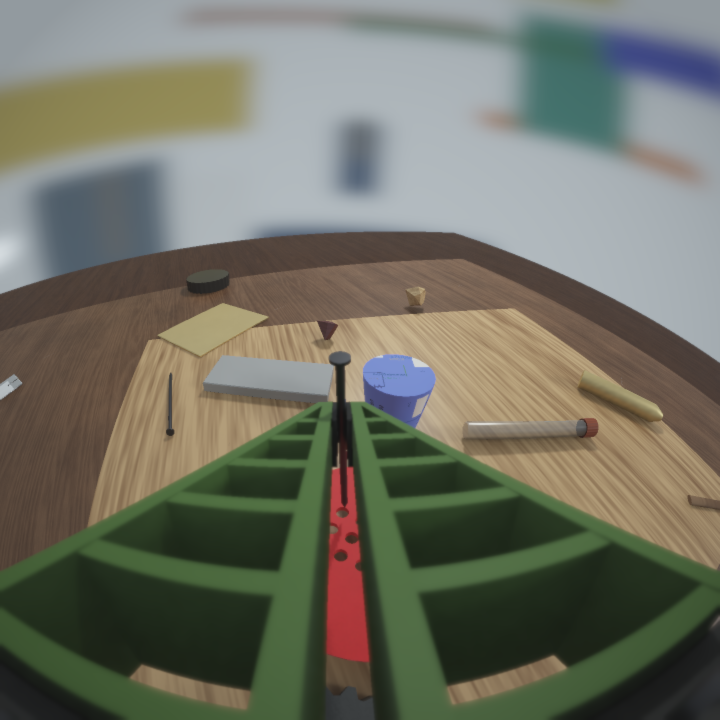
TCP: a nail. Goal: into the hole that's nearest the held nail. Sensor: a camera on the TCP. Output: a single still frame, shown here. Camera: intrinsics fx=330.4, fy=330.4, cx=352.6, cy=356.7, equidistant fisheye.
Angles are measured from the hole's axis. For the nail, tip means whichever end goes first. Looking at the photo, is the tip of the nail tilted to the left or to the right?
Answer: To the right.

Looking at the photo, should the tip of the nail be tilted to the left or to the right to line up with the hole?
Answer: To the left.

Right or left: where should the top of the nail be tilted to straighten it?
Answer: right

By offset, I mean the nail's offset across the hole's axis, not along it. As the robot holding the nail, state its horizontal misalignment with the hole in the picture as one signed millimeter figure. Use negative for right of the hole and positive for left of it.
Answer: -1 mm

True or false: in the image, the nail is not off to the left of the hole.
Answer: True
